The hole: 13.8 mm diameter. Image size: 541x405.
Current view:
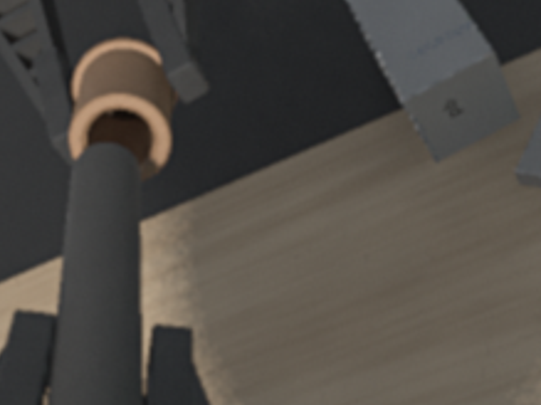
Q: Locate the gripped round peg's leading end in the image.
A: [106, 173]
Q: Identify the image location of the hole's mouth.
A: [119, 141]
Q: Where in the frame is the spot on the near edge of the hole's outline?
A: [123, 110]
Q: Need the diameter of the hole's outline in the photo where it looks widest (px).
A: 69
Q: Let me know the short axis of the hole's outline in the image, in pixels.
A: 62
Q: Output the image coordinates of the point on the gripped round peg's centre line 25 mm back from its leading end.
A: [103, 234]
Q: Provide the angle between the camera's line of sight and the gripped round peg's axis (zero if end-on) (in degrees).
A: 26
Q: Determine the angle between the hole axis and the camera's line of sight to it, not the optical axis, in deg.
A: 24
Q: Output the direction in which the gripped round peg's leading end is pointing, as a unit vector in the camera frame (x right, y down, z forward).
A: [-0.11, -0.47, 0.88]
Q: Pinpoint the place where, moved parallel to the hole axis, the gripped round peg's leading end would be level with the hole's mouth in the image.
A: [108, 159]
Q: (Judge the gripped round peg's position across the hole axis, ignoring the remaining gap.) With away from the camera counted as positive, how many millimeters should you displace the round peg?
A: -4.4 mm
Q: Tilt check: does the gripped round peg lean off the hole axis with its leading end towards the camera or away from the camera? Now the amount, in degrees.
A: 0°
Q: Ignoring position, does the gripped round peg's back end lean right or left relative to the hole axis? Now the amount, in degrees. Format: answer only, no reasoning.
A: 2° right
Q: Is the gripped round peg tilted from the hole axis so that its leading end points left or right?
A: left
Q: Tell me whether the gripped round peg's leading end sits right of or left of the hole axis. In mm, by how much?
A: 2.0 mm left
